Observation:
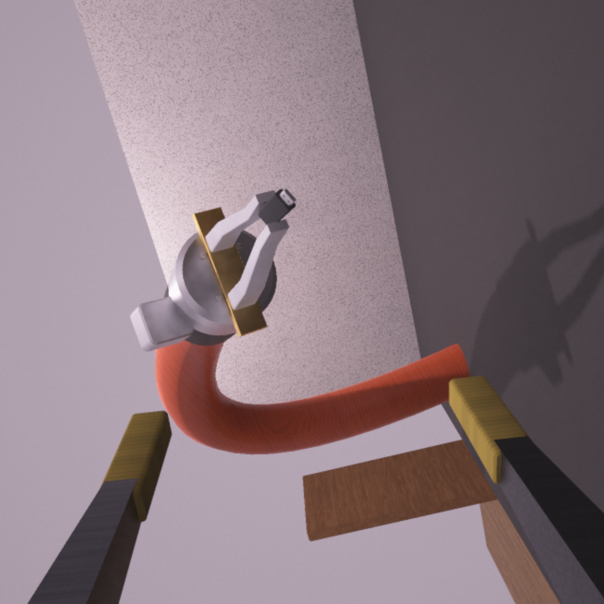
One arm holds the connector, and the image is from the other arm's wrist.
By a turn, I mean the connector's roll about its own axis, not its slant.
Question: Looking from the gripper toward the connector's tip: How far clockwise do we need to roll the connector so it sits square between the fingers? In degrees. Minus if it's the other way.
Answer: -24

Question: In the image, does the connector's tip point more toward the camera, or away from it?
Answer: toward

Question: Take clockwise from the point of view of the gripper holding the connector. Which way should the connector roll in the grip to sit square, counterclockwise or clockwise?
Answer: counterclockwise
